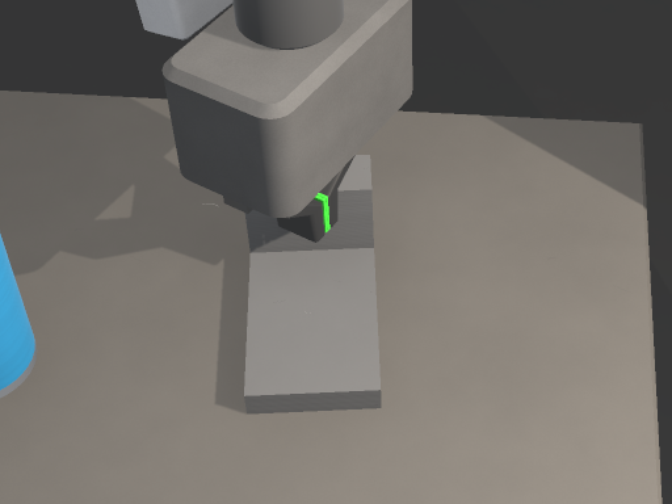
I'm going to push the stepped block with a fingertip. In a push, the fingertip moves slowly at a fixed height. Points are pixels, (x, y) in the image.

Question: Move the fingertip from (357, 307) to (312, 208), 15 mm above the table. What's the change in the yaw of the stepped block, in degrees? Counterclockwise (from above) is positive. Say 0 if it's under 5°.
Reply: 56
